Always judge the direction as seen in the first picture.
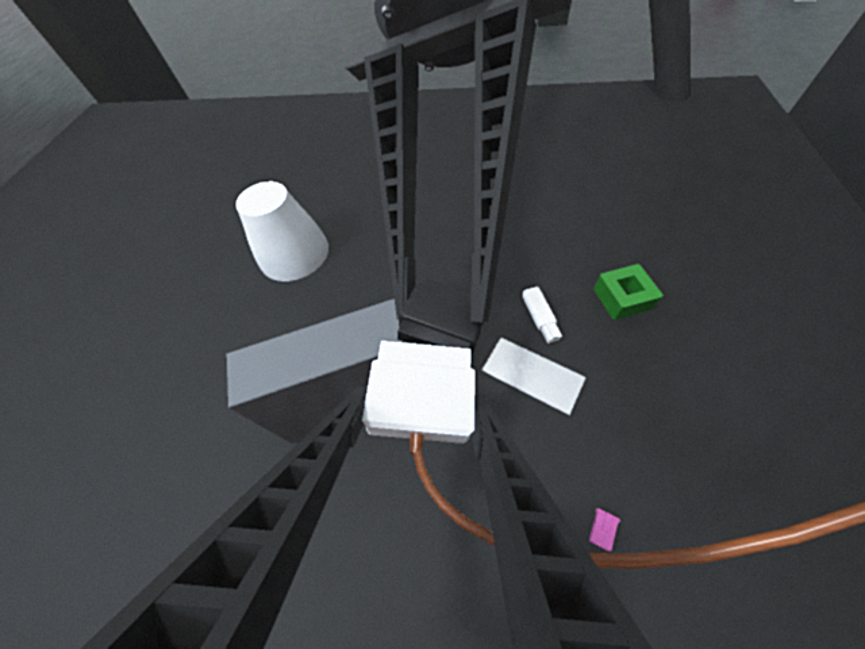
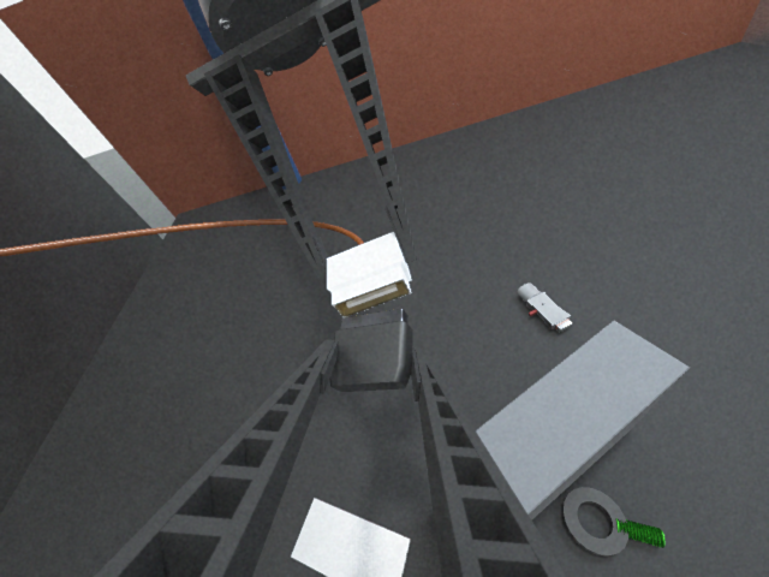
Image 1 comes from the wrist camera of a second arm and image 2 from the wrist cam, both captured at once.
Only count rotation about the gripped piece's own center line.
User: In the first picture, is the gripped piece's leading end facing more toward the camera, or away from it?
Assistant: toward
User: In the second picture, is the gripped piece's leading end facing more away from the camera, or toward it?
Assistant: away
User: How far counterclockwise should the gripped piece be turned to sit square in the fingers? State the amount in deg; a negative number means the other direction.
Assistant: +27.6
